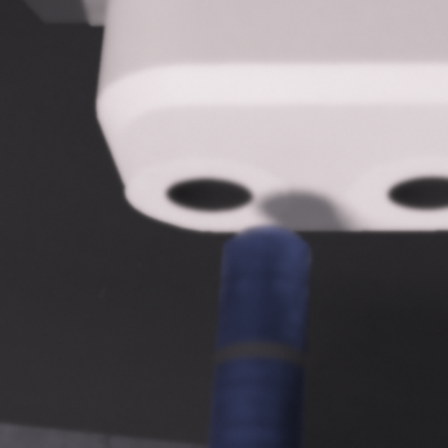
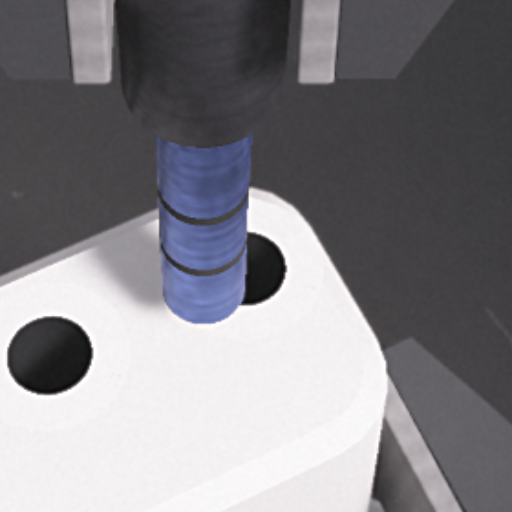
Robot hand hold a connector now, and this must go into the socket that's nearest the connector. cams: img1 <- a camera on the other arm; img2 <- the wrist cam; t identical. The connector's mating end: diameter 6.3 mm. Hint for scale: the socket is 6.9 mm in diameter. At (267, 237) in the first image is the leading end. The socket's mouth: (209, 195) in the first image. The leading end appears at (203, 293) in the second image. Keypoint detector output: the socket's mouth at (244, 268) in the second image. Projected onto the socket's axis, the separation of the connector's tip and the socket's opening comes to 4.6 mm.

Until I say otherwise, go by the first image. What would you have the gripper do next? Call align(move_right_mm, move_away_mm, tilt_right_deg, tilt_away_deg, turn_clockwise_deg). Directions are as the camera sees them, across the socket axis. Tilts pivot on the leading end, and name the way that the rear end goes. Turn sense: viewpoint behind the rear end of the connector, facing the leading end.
align(-4.5, 3.1, 1, 0, 0)
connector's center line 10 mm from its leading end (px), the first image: (260, 370)
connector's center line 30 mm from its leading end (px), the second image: (203, 77)
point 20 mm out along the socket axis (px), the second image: (243, 138)
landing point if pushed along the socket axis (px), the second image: (204, 319)
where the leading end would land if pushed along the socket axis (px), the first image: (269, 180)
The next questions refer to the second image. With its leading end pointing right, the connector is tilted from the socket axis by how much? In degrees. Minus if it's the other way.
-1
